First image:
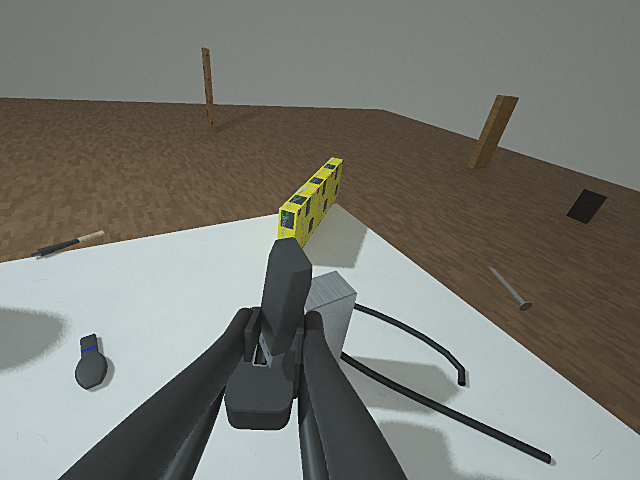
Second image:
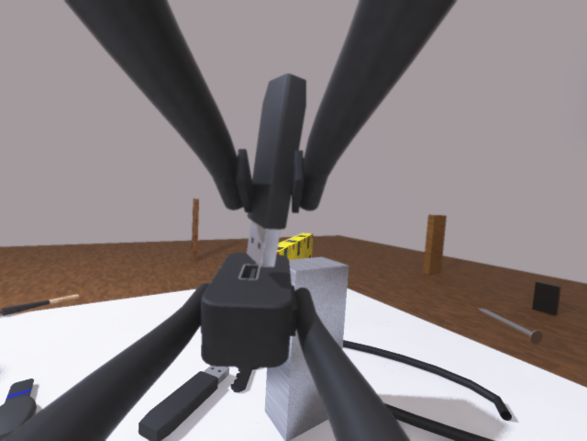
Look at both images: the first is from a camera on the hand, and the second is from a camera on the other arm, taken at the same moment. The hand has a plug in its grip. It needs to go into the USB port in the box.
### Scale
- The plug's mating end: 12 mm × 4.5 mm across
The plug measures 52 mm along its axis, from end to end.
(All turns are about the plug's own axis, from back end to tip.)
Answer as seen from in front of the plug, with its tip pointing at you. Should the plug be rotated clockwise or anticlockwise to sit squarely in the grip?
Anticlockwise

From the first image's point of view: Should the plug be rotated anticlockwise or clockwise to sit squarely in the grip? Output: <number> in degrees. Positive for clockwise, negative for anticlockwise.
28

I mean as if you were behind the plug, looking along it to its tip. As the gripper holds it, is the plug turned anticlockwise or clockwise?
Anticlockwise

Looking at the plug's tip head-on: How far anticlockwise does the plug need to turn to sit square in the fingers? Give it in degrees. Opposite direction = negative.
28
